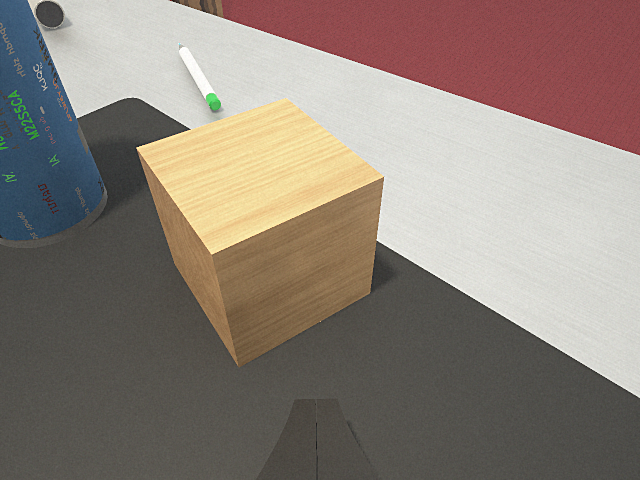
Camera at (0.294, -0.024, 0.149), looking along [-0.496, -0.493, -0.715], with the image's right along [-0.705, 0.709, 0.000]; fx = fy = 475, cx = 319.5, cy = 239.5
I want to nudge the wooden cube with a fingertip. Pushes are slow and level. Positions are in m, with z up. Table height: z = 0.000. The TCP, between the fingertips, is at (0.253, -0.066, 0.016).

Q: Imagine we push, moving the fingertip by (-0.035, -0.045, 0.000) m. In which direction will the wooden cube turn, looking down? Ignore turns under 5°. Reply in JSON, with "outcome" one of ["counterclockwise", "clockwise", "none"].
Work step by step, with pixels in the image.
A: The push goes from (316, 418) to (297, 269).
In the image, it goes mostly up.
The center of mass is at (263, 226). Projected to the push's height, it's at (266, 252).
The push's line passes right of the center of mass.
Pushing up, right of the center of mass, turns it counterclockwise.
Answer: {"outcome": "counterclockwise"}
